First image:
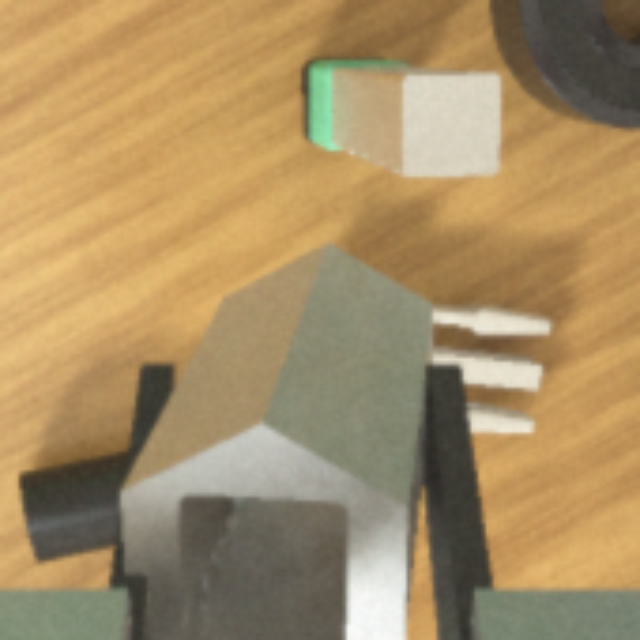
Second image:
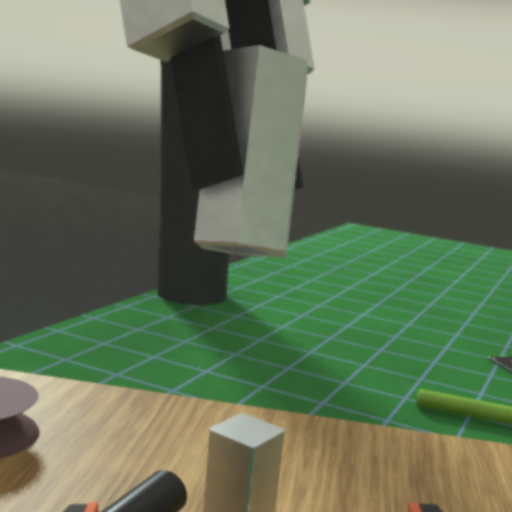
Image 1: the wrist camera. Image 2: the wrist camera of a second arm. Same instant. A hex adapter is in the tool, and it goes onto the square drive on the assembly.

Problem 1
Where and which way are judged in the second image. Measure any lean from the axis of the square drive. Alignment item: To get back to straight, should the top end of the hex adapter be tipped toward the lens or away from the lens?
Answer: The top end should be tipped 18° toward the lens.
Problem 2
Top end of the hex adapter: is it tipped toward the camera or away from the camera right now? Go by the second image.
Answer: away
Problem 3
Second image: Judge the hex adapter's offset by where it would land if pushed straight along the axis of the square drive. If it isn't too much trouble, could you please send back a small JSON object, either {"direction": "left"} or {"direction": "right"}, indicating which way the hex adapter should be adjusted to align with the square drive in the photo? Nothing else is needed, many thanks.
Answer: {"direction": "right"}
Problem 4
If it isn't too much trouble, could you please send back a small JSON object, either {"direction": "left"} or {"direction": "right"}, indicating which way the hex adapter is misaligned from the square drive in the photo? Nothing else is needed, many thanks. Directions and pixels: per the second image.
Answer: {"direction": "left"}
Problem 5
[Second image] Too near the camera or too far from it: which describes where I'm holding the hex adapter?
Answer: Too far from it.
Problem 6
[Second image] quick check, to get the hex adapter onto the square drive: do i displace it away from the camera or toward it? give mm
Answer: toward the camera, 30 mm
